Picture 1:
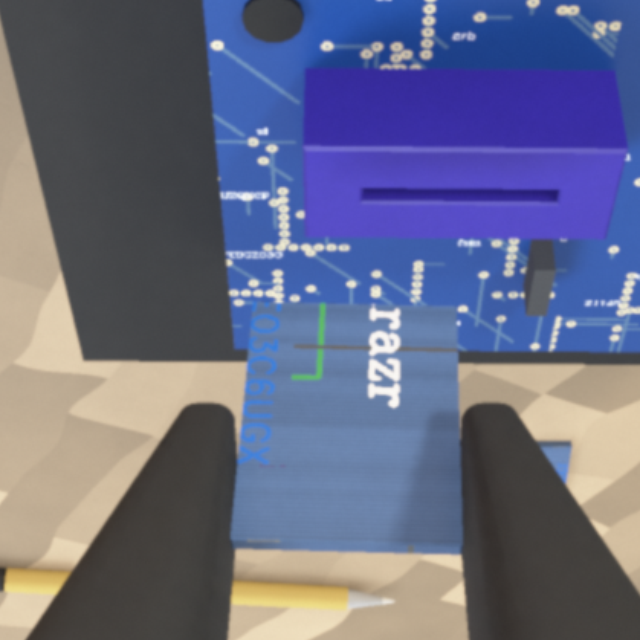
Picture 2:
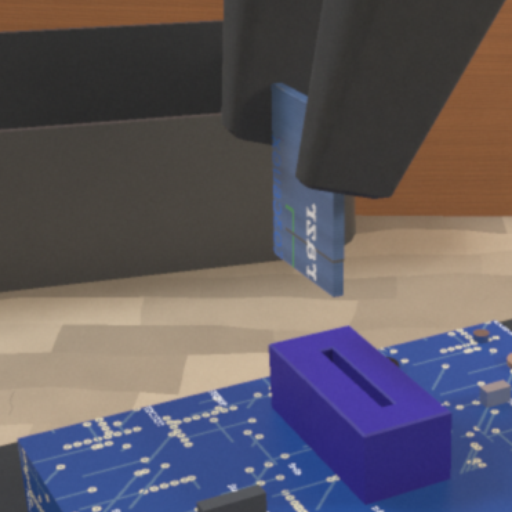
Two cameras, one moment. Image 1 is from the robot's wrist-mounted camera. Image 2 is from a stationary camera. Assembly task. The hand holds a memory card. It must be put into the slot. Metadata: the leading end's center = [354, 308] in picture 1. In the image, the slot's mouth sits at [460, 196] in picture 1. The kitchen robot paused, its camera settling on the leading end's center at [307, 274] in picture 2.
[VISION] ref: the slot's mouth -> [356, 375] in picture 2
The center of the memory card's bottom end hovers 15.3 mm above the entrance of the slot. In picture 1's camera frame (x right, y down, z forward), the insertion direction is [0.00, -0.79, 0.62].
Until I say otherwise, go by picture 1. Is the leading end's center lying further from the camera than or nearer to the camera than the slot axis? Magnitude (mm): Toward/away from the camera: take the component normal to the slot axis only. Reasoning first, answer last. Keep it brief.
Picture 1: leading end at [354, 308], slot at [460, 196]
Picture 2: leading end at [307, 274], slot at [356, 375]
Let g be the gap along the axis, d the offset away from picture 1's camera, and s the offset to the right in picture 1
s ≈ -13.3 mm
In picture 1 it looks 12.3 mm out along the axis: 0.75 g + 0.66 d + 0.03 s = 12.3
In picture 2 it looks 18.4 mm out along the axis: 0.88 g - 0.24 d - 0.41 s = 18.4
Solving: g = 15.2 mm, d = 1.9 mm
So: 1.9 mm further
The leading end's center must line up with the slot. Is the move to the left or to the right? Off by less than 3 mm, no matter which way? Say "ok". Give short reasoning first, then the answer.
Leading end at [354, 308], slot at [460, 196]
Gap along the axis ≈ 15.3 mm
Pushed straight in, it lands at [354, 210]
Its miss has a component of 106.6 px to the left
Scale that way ≈ 8.04 px/mm
Offset = 106.6 / 8.04 = 13.3 mm
So: Right
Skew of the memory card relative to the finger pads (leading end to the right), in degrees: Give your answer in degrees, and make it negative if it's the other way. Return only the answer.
2
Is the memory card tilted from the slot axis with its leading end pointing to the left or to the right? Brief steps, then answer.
Leading end at [354, 308]
30 mm back along its center line: [346, 530]
If it were straight, that would be at [355, 537]
The difference has a component of 7.8 px to the left
At about 9.52 px/mm, that's 7.8 / 9.52 = 0.8 mm
Its back end leans asin(0.8 / 30) = 2° that way, so its leading end points to the right
So: Right
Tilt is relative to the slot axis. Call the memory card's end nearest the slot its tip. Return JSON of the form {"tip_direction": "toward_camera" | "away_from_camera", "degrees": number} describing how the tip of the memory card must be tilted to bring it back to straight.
{"tip_direction": "toward_camera", "degrees": 3}
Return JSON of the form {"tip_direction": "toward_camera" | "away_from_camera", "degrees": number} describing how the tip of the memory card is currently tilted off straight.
{"tip_direction": "away_from_camera", "degrees": 3}
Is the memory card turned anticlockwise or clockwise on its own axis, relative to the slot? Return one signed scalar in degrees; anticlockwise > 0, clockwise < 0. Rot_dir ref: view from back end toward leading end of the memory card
1
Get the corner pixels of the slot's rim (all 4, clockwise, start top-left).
[362, 189], [559, 191], [557, 204], [362, 202]
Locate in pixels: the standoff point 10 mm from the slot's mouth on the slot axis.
[464, 259]
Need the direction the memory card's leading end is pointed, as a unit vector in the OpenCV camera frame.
[0.03, -0.76, 0.65]
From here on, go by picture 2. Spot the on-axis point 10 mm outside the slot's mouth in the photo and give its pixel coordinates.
[355, 325]
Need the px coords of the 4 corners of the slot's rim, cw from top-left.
[320, 350], [332, 347], [394, 403], [382, 406]
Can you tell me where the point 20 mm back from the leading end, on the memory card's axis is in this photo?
[307, 167]
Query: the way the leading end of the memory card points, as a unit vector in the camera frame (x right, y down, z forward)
[-0.06, 0.91, 0.42]
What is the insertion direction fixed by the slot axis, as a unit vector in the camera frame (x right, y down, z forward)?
[-0.04, 0.88, 0.46]
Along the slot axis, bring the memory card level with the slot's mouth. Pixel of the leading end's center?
[310, 349]
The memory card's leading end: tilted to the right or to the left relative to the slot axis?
Left
